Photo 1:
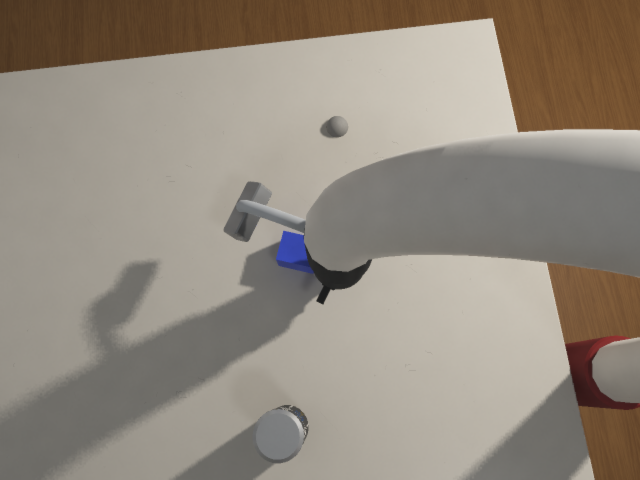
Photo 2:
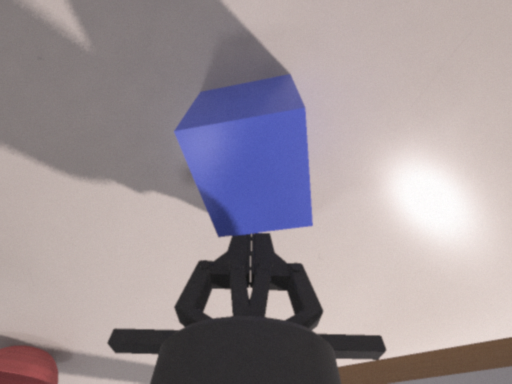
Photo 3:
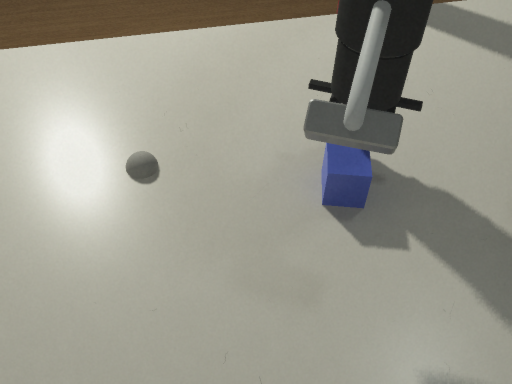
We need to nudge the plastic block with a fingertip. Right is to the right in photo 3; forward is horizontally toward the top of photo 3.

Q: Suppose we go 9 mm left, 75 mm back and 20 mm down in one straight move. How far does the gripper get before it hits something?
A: About 22 mm
